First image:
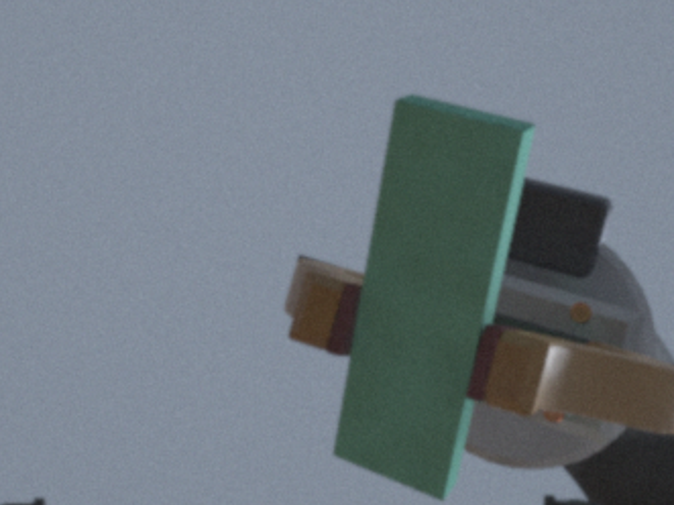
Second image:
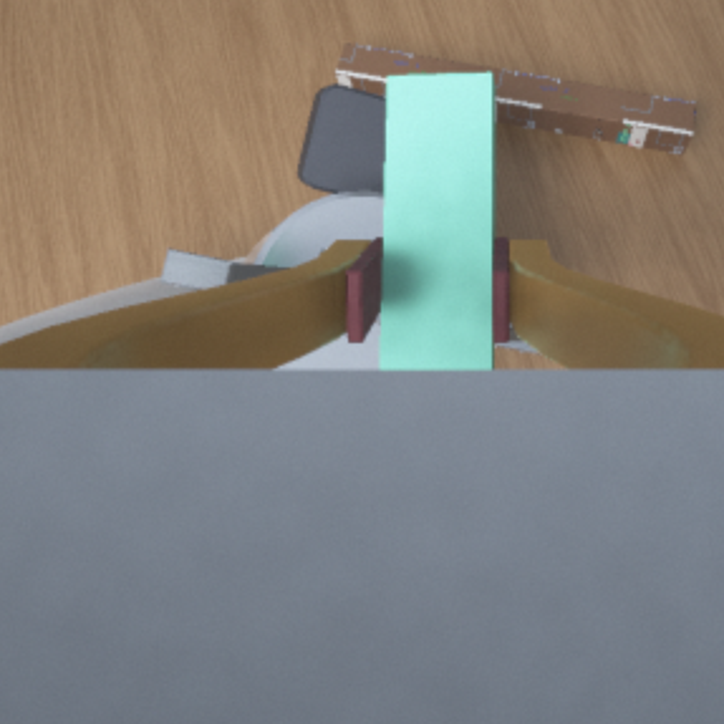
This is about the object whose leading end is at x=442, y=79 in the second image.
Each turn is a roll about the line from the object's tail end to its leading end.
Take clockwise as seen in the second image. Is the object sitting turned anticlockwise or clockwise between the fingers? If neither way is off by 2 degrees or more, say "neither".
Anticlockwise
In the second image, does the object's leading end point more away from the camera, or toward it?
Away
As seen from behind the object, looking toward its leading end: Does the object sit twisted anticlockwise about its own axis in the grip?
Yes
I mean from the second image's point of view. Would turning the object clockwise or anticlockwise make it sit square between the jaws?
Clockwise
